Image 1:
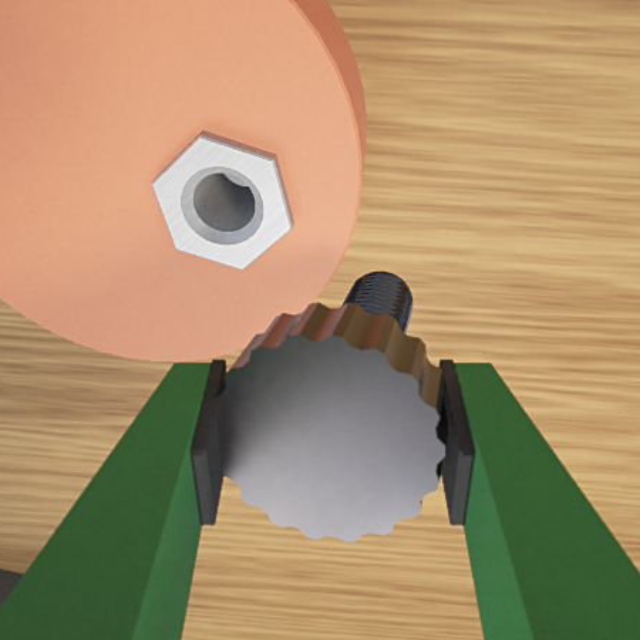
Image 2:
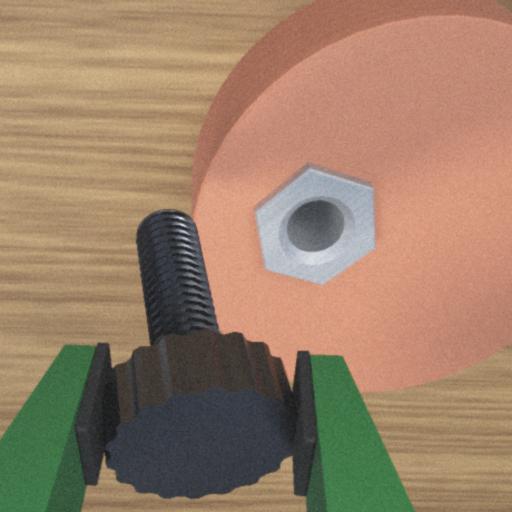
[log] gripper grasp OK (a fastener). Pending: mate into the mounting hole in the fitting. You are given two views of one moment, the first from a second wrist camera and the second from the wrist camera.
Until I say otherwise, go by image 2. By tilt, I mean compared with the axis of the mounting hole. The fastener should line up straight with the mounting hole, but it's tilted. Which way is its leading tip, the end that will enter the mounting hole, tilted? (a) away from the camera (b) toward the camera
b
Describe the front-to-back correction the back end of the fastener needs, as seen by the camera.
Leaning toward the camera
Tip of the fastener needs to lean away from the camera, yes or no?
Yes
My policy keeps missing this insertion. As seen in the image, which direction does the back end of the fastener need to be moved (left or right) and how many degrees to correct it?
Left, 6 degrees
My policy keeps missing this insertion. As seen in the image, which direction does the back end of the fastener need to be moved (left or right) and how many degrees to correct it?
Left, 6 degrees
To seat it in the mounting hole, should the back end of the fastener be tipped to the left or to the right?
left
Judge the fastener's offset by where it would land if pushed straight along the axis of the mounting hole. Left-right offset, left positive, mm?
30.0 mm
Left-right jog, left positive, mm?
-30.0 mm
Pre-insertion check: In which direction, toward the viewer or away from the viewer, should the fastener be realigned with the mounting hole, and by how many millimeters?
Away from the viewer, 14.6 mm
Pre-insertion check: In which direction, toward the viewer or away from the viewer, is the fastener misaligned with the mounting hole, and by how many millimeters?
Toward the viewer, 14.6 mm
